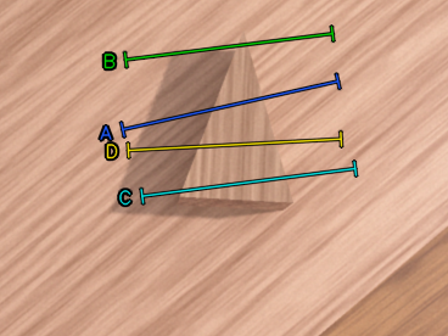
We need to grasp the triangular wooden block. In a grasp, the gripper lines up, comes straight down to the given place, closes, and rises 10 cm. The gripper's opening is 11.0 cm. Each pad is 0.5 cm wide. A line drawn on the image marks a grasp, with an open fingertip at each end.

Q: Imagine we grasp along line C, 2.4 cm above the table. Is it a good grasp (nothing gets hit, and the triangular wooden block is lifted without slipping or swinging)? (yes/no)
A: yes
